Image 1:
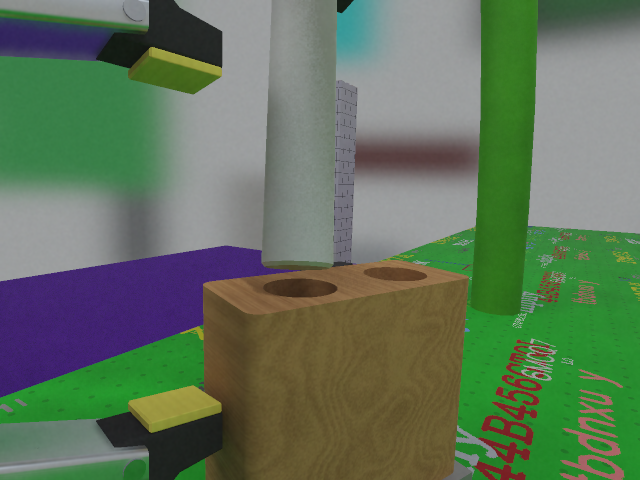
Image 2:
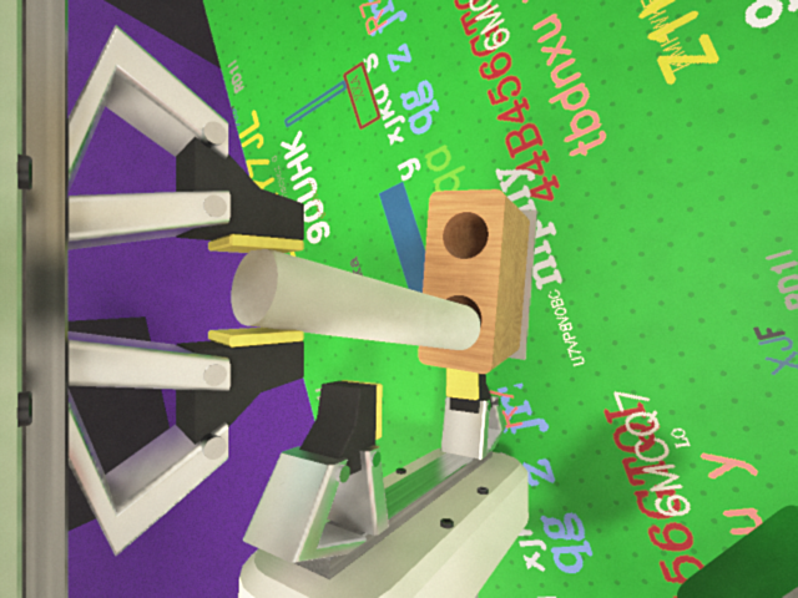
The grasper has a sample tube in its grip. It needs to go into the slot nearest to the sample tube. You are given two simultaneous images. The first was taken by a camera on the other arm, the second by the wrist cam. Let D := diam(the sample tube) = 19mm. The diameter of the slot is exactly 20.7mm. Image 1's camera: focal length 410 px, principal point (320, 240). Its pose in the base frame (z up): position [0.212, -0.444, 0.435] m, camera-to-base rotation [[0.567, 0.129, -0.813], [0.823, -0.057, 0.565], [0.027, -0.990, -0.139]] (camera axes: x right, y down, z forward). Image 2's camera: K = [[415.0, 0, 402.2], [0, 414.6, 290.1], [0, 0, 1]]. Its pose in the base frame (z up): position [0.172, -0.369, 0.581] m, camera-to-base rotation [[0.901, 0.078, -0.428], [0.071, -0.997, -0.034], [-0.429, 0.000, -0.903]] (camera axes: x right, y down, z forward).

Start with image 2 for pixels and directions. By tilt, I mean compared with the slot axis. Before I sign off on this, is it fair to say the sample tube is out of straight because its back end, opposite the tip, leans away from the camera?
Yes
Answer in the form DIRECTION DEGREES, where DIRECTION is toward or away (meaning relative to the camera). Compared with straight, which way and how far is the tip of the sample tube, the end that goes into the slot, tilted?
toward 10
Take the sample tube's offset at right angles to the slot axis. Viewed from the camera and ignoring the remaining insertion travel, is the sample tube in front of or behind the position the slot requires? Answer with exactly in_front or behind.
in_front
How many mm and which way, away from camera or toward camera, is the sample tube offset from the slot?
2.1 mm toward the camera.
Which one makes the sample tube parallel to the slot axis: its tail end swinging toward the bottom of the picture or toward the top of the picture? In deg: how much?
Down, 13°
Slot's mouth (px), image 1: (300, 287)
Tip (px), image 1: (297, 267)
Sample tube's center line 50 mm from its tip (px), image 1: (302, 90)
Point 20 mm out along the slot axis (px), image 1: (301, 215)
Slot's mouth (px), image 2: (458, 318)
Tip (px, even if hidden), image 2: (461, 327)
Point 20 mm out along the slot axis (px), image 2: (443, 321)
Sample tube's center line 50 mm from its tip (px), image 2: (384, 312)
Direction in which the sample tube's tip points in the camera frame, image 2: [0.61, 0.17, 0.77]
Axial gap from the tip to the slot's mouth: 6.4 mm
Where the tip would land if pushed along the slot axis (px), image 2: (465, 326)
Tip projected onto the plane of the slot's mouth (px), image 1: (296, 291)
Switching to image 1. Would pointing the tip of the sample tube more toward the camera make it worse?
Yes
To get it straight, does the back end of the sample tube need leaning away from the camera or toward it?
Toward the camera
